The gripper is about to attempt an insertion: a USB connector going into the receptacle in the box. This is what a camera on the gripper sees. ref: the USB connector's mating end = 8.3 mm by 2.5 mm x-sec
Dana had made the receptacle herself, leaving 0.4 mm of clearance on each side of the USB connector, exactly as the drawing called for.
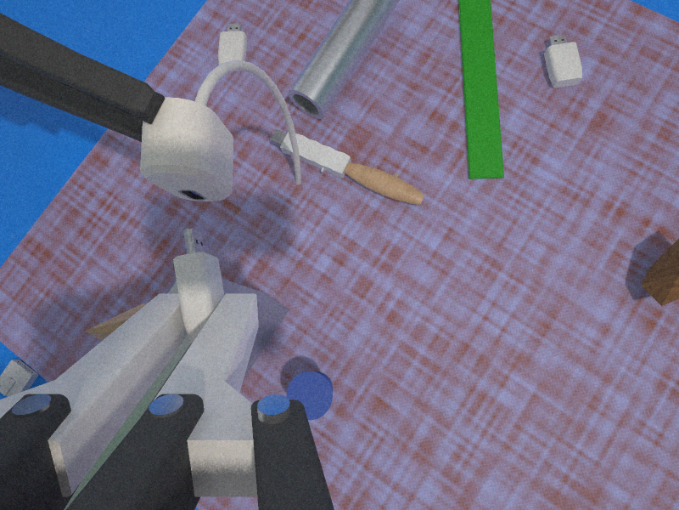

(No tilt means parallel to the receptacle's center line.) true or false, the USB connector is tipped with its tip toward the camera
false
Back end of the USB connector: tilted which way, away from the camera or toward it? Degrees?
Toward the camera, 5°
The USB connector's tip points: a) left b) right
a
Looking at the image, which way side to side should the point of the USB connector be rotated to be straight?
Right
